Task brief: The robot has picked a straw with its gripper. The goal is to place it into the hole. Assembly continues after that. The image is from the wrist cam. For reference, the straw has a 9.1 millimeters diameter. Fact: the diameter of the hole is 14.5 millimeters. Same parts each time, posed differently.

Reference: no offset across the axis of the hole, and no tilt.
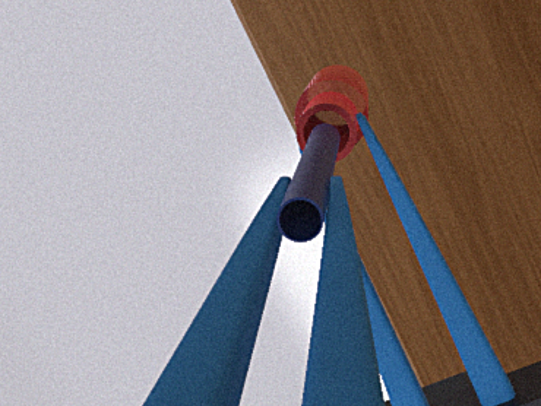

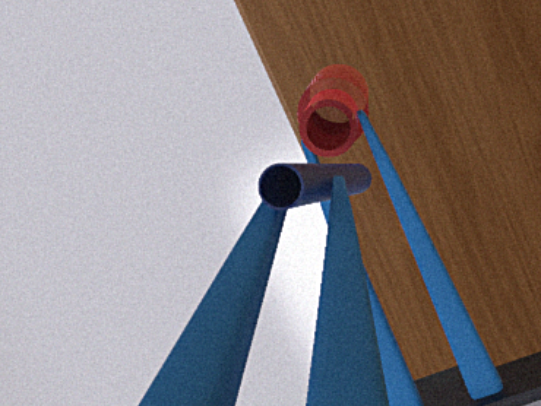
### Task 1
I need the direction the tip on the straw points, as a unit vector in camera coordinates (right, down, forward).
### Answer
[0.17, 0.01, 0.99]
